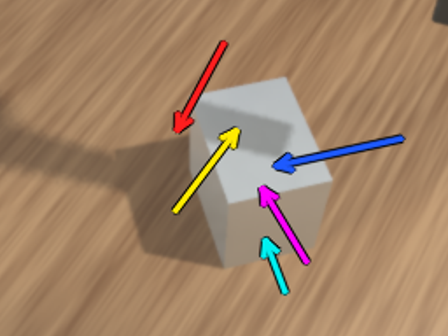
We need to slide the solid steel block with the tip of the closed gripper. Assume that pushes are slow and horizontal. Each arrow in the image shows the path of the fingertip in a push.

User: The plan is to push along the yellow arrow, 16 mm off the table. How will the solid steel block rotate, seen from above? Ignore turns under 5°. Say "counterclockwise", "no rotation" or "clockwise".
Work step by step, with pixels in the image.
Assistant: The push goes from (175, 210) to (236, 131).
In the image, it goes mostly up.
The center of mass is at (254, 174). Projected to the push's height, it's at (252, 185).
The push's line passes left of the center of mass.
Pushing up, left of the center of mass, turns it clockwise.
Answer: clockwise
